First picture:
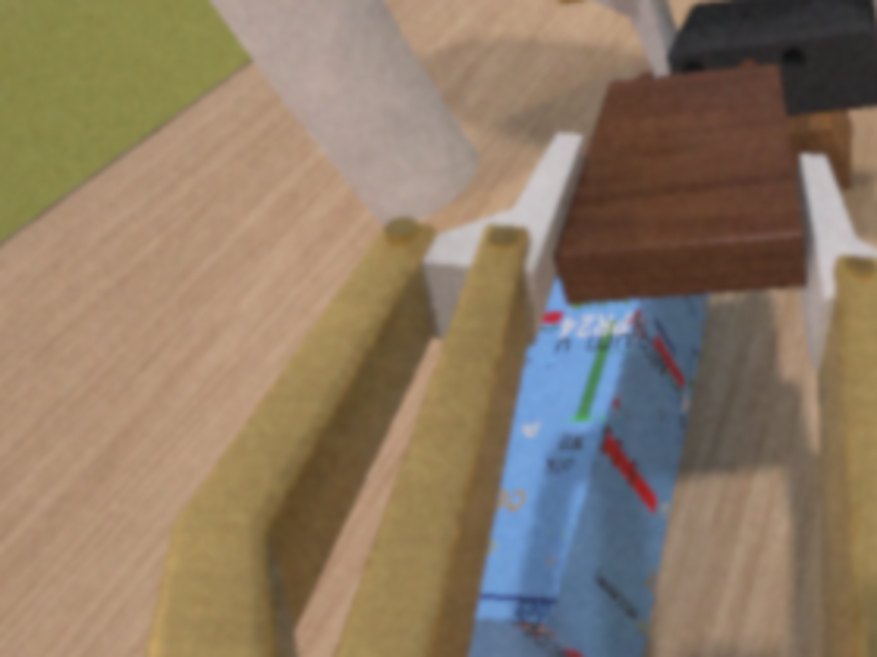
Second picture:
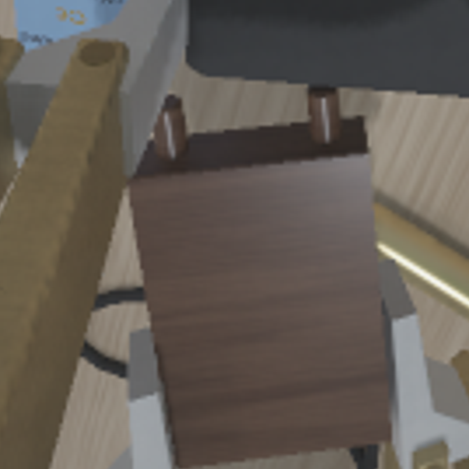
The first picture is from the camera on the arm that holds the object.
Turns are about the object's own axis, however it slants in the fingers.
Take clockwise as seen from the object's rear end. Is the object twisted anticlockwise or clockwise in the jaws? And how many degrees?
anticlockwise, 12 deg

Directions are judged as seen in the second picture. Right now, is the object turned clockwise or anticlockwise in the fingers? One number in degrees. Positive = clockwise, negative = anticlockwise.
+12

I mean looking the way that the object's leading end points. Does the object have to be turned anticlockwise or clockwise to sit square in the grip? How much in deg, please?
clockwise, 12 deg

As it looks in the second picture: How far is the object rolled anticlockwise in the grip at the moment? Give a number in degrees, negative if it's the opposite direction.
-12
